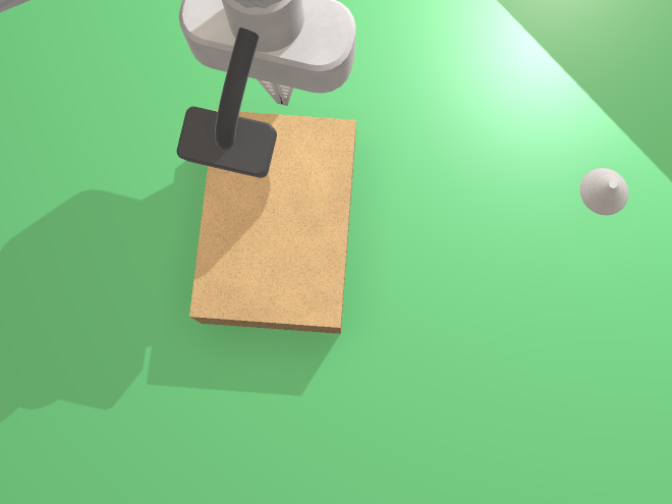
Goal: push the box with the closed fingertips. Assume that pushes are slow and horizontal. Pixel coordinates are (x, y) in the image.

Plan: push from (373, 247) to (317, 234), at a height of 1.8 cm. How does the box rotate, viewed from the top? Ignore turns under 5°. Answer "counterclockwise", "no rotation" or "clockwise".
no rotation
